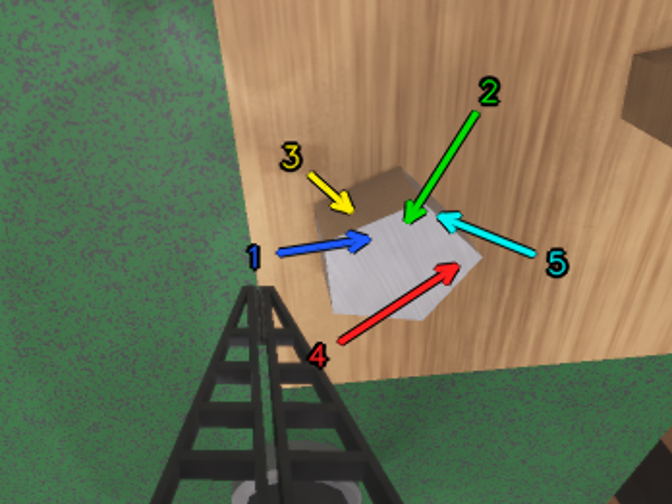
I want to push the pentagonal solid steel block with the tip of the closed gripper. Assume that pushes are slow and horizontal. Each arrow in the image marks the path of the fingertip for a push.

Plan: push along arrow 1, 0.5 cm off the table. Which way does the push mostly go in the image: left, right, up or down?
right

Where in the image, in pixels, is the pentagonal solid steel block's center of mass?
(386, 248)

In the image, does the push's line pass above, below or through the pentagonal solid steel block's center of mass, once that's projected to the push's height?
Through it

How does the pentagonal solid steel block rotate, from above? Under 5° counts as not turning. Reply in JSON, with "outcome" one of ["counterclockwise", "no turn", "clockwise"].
{"outcome": "no turn"}
